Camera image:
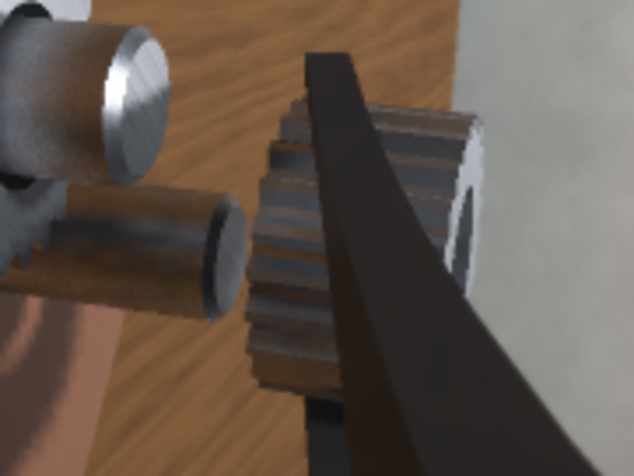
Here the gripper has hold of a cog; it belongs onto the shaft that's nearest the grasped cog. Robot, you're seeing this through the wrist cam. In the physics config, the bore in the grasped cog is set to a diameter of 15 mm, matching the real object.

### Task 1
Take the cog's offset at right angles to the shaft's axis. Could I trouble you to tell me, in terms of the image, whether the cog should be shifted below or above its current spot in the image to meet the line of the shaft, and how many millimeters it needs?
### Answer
Below, 2.2 mm
